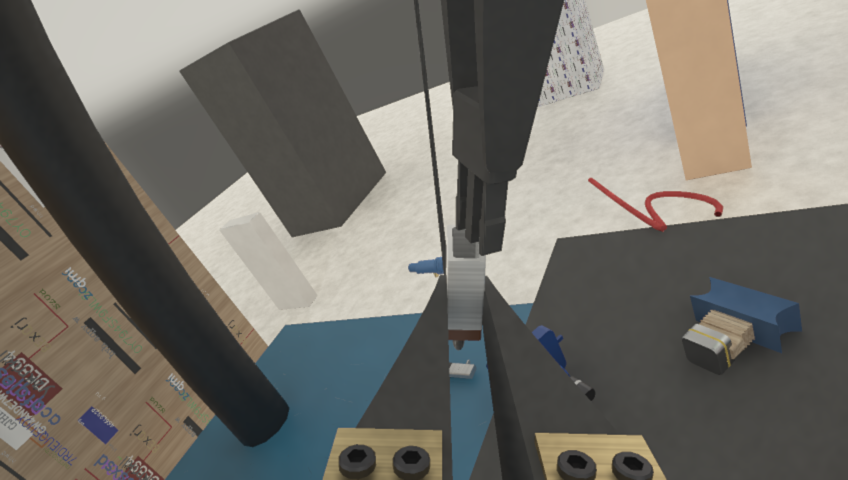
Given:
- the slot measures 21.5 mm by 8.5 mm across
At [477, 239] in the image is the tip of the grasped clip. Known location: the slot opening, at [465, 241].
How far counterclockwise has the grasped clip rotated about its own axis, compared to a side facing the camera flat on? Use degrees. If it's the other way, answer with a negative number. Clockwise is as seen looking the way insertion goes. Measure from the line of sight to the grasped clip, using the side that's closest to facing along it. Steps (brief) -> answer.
Across its tip, its midline runs from [467, 241] to [487, 236]
Square to the camera, that would run from [466, 238] to [489, 239]
So it's rolled about 30° counterclockwise
Answer: 30
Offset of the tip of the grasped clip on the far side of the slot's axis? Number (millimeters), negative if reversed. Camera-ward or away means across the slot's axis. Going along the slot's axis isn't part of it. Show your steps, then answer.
Tip at [477, 239], slot at [465, 241]
Gap along the axis ≈ 1.0 mm
Pushed straight in, it lands at [477, 241]
Its miss has a component of 0.7 px to the far side
Scale that way ≈ 1.45 px/mm
Offset = 0.7 / 1.45 = 0.5 mm
Answer: 0.5
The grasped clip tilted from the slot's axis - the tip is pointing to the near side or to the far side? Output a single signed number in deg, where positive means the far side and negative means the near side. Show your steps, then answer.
Tip at [477, 239]
20 mm back along its center line: [481, 183]
If it were straight, that would be at [480, 181]
The difference has a component of 2.0 px to the near side
At about 1.2 px/mm, that's 2.0 / 1.2 = 1.7 mm
Its tail end leans asin(1.7 / 20) = 5° that way, so its tip points to the far side
Answer: 5
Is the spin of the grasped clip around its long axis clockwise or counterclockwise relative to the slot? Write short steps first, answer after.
Across its tip, its midline runs from [467, 241] to [487, 236]
Matched to the slot, that would run from [466, 238] to [489, 239]
So it's rolled about 25° counterclockwise
Answer: counterclockwise
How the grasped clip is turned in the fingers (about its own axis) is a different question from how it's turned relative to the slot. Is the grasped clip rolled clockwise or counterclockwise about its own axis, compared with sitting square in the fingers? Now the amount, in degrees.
counterclockwise, 11 degrees
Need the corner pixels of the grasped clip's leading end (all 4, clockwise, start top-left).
[455, 227], [474, 223], [502, 250], [481, 256]
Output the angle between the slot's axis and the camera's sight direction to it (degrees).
62 degrees
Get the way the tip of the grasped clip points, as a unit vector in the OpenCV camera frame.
[0.01, 0.84, 0.54]
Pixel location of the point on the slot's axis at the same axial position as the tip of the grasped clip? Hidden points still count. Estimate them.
[465, 239]
